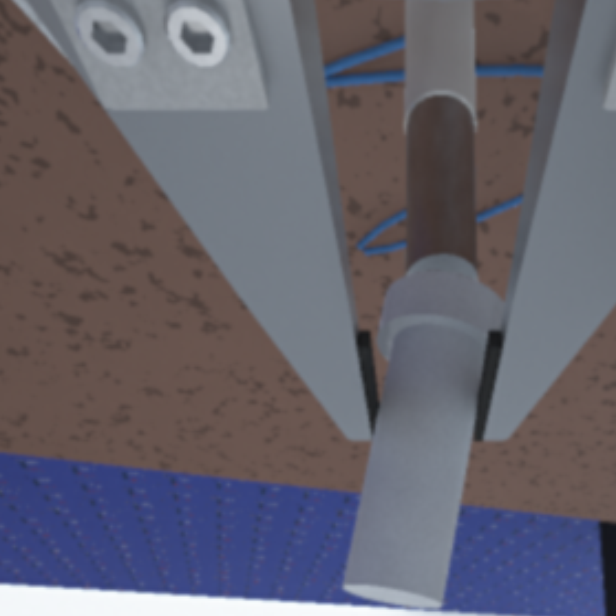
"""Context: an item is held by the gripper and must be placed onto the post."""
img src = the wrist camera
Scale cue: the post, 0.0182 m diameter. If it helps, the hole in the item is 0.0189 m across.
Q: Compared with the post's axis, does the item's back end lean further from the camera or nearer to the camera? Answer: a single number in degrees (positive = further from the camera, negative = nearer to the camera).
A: 4
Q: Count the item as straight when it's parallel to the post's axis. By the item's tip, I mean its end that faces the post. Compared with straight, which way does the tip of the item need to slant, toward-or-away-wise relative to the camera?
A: Away from the camera
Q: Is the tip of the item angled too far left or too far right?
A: Too far right
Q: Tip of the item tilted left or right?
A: Right
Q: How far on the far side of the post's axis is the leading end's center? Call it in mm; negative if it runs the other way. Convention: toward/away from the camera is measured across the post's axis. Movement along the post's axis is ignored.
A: -8
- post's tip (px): (441, 281)
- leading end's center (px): (446, 312)
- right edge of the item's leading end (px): (509, 320)
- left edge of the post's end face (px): (405, 282)
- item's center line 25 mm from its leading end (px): (427, 411)
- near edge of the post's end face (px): (441, 254)
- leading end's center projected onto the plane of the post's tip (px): (446, 258)
